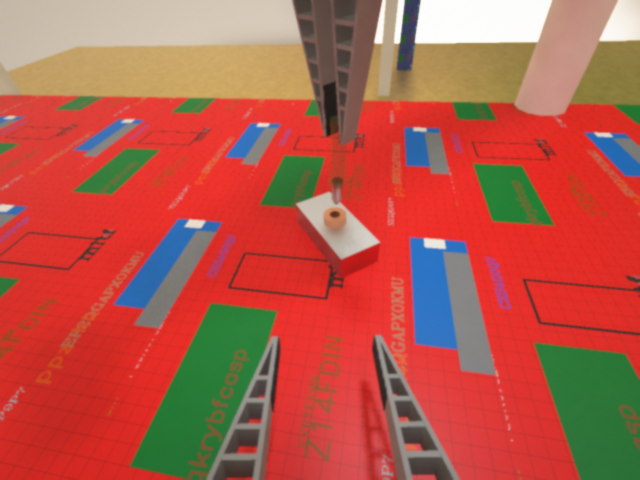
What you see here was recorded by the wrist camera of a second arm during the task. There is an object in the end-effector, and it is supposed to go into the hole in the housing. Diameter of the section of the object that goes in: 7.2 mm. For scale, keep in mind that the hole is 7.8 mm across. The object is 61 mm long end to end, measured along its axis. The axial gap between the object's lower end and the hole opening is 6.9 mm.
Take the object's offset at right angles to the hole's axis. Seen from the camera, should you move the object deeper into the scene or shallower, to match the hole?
Shallower

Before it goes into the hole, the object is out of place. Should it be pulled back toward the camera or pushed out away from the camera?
Pulled back

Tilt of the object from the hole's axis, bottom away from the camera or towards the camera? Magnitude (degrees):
0°

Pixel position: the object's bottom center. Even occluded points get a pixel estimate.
(336, 203)

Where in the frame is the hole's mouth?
(334, 214)

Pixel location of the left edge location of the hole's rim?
(329, 214)

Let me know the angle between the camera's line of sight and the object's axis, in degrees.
53°

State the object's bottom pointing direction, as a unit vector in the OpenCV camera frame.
[0.00, 0.72, 0.70]

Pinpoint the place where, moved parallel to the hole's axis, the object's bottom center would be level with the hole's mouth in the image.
(336, 210)

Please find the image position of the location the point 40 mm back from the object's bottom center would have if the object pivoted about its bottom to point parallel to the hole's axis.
(335, 152)
